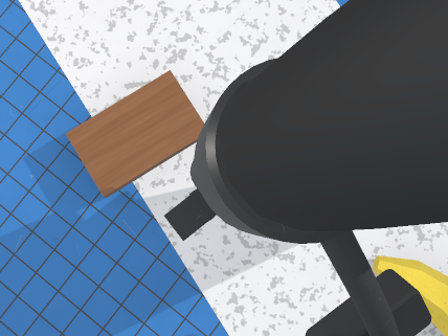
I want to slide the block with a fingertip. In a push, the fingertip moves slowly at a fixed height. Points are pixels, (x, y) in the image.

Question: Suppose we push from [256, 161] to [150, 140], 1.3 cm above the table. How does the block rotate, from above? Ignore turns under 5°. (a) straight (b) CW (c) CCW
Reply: c
